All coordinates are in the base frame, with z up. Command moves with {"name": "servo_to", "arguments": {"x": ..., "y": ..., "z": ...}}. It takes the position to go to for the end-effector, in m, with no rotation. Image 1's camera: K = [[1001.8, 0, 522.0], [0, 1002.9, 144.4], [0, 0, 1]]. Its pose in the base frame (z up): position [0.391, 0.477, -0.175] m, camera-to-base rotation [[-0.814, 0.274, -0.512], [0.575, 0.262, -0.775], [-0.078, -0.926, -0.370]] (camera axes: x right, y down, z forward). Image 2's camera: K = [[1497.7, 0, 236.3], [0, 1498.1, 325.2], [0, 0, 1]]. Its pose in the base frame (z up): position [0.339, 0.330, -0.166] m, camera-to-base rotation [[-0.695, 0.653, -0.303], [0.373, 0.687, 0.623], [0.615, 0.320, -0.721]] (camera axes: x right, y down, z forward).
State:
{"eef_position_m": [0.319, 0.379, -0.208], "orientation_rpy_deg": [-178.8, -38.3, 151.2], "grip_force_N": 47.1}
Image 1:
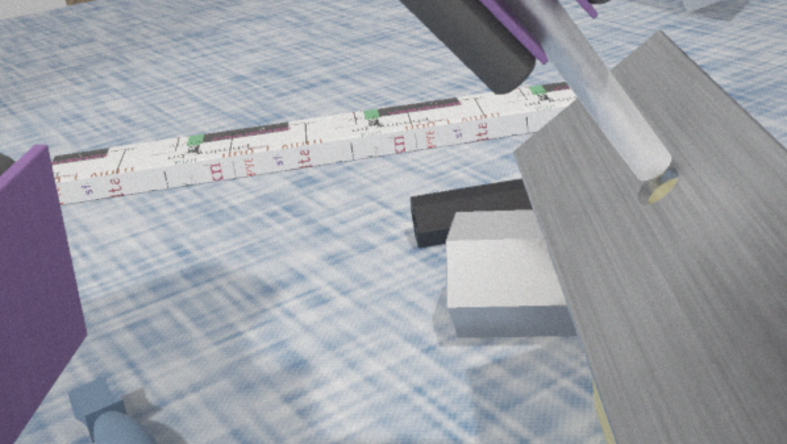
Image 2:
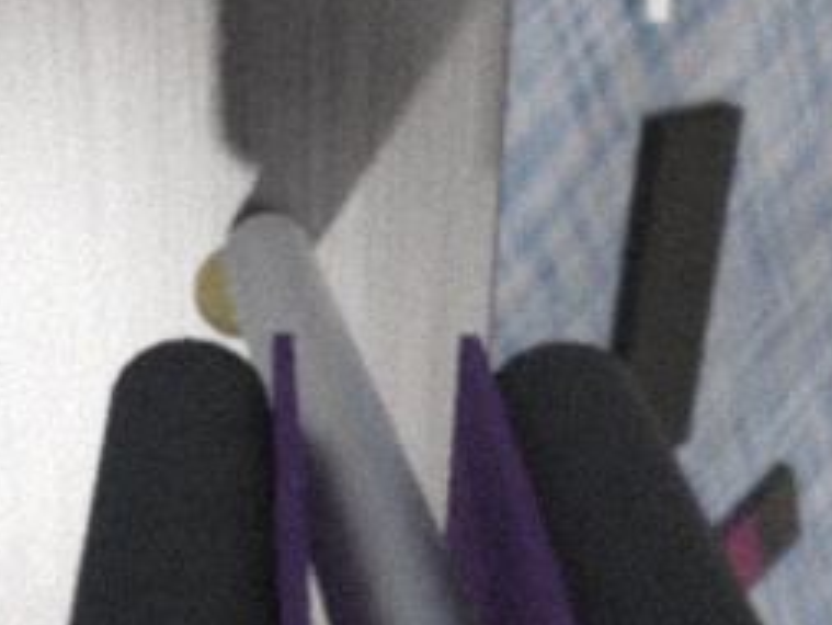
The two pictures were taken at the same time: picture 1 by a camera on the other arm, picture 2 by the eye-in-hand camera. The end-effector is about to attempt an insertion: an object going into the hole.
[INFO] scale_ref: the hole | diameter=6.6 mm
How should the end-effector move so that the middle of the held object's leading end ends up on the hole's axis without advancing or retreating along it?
{"name": "servo_to", "arguments": {"x": 0.321, "y": 0.381, "z": -0.209}}
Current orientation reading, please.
[-178.8, -38.3, 151.2]
